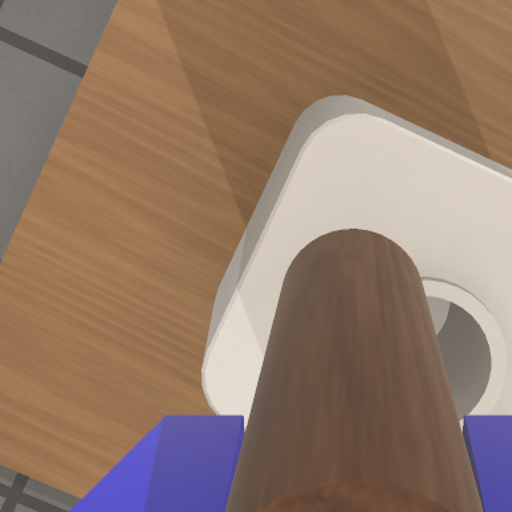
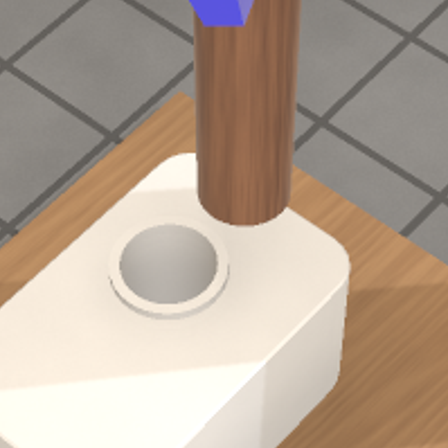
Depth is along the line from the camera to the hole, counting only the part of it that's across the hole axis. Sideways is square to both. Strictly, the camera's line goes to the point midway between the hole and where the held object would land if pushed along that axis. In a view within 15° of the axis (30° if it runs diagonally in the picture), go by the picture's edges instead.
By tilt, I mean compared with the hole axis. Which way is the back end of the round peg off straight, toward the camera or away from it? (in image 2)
Away from the camera, by 4°.
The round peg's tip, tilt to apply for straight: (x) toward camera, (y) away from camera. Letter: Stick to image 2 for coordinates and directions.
y
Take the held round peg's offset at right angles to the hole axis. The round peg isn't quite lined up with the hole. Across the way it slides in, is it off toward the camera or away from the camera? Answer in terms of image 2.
away
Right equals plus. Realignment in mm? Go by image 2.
-17.9 mm
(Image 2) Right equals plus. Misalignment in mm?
17.9 mm
